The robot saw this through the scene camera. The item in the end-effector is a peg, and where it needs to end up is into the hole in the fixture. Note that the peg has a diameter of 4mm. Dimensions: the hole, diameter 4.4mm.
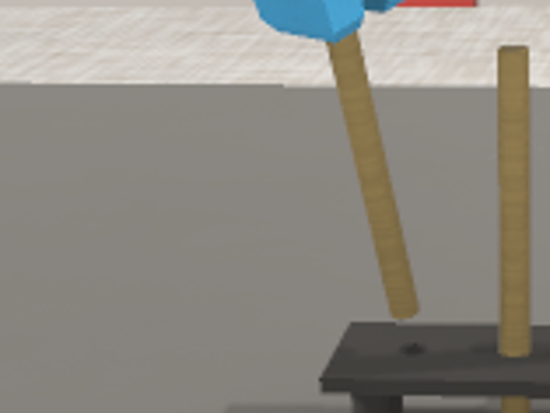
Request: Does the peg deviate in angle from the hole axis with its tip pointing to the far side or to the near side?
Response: Far side

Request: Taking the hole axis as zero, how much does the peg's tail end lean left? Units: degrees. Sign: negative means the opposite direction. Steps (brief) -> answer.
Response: Tip at (405, 312)
30 mm back along its center line: (356, 101)
If it were straight, that would be at (397, 80)
The difference has a component of 41.0 px left
At about 8.11 px/mm, that's 41.0 / 8.11 = 5.1 mm
Its tail end leans asin(5.1 / 30) = 10° that way, so its tip points right
=> 10

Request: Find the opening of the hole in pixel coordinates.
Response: (413, 349)

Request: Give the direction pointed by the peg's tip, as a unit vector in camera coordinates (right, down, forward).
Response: [0.20, 0.76, 0.62]

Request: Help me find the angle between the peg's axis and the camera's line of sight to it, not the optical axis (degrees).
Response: 60

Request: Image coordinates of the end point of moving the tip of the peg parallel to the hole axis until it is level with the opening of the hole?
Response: (406, 347)
